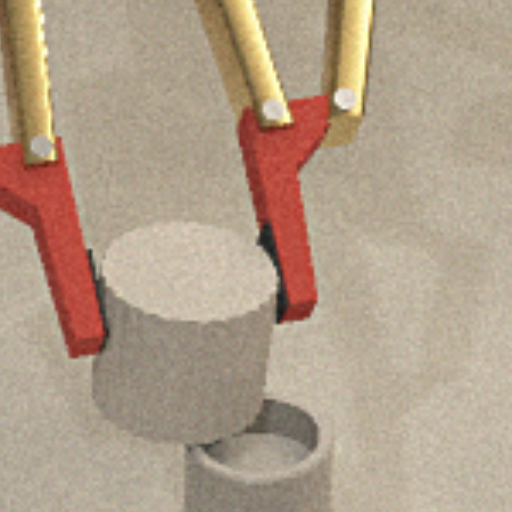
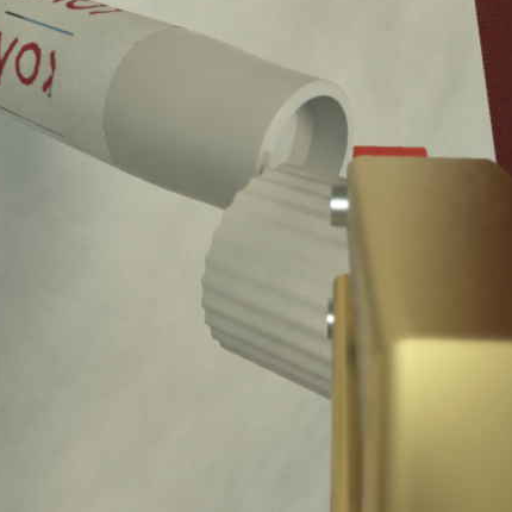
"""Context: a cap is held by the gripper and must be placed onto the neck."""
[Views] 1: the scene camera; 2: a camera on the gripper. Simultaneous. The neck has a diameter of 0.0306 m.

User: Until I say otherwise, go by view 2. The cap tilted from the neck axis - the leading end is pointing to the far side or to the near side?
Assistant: far side
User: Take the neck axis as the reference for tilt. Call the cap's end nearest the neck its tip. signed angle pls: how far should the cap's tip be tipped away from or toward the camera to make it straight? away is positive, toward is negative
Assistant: -2.6°
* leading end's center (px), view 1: [177, 393]
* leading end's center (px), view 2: [270, 259]
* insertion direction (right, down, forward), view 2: [-0.79, -0.32, 0.52]
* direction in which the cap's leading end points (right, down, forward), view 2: [-0.80, -0.23, 0.56]
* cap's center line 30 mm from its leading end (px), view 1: [189, 270]
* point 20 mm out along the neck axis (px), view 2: [399, 194]
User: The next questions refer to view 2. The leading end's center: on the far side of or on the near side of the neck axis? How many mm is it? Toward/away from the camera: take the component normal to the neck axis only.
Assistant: near side, 2.9 mm
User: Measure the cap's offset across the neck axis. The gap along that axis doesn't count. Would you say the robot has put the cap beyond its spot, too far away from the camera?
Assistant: No
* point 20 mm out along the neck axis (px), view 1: [259, 354]
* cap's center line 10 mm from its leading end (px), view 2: [314, 275]
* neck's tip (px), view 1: [258, 434]
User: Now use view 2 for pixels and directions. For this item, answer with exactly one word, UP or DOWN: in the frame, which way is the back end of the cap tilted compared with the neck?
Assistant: UP
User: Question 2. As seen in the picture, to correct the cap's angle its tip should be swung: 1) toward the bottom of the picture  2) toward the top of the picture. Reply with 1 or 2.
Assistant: 2
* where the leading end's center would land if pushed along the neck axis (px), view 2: [259, 253]
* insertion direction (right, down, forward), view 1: [0.04, 0.71, 0.70]
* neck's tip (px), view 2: [309, 159]
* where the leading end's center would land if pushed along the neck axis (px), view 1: [177, 404]
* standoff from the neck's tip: 2.7 mm
